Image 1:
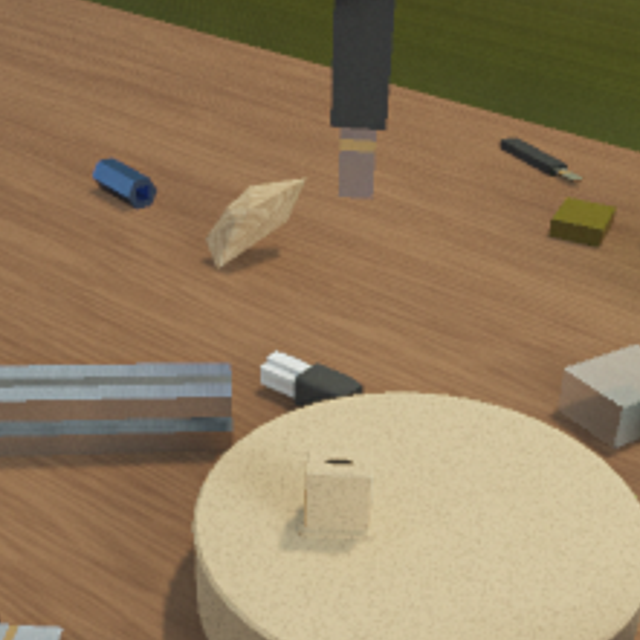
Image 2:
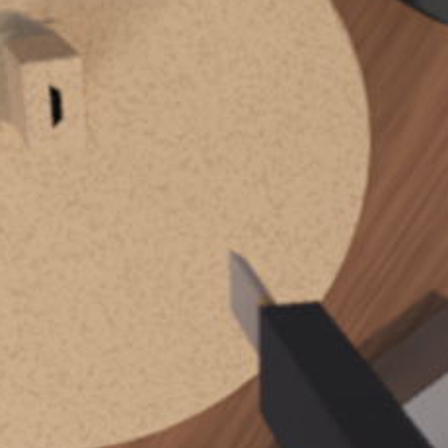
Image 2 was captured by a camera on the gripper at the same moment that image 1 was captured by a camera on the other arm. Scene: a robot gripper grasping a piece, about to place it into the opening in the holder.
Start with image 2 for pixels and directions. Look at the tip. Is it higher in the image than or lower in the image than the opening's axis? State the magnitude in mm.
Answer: lower, 0.2 mm
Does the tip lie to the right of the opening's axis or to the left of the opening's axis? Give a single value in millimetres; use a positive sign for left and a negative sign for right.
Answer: -4.8
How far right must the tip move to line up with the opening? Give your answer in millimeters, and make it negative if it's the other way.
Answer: -4.8
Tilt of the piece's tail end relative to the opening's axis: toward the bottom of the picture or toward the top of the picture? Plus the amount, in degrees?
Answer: down, 1 deg
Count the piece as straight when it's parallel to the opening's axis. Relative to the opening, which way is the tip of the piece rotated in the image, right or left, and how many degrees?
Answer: Right, 5 degrees
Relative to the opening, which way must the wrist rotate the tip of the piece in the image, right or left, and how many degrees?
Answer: Left, 5 degrees
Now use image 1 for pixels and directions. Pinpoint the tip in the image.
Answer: (355, 196)
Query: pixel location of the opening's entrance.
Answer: (339, 461)
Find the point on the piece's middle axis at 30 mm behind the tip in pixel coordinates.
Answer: (362, 52)
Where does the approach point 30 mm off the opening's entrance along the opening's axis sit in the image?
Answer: (344, 354)
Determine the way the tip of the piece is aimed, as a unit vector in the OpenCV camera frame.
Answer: [-0.08, 0.75, 0.65]
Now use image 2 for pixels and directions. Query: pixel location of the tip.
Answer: (237, 278)
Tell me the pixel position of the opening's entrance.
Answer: (56, 105)
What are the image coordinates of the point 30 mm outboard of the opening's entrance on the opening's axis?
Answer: (104, 165)
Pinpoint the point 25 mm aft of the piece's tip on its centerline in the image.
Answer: (325, 413)
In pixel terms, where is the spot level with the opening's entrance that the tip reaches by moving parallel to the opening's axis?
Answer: (84, 106)
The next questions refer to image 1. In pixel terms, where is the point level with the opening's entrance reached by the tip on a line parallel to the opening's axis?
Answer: (343, 450)
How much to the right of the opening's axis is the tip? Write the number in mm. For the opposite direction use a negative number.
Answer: +0.8
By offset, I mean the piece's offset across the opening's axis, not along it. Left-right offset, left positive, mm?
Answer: -0.8 mm
